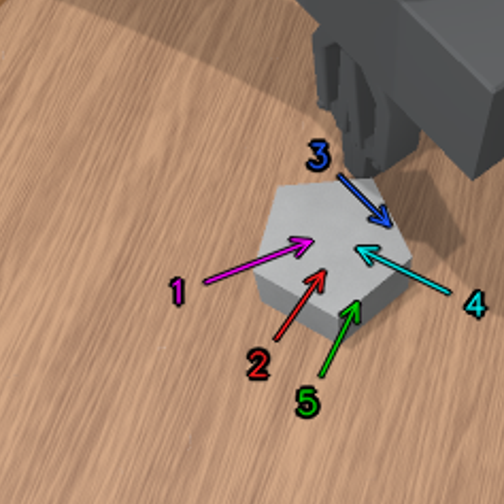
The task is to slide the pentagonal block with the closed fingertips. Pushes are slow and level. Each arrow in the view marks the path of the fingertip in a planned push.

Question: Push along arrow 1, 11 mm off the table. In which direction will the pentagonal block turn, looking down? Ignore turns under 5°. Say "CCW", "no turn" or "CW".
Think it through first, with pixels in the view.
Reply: The push goes from [205, 282] to [310, 241].
In the view, it goes mostly right.
The center of mass is at [331, 257]. Projected to the push's height, it's at [332, 263].
The push's line passes above the center of mass.
Pushing right, above the center of mass, turns it clockwise.
Answer: CW
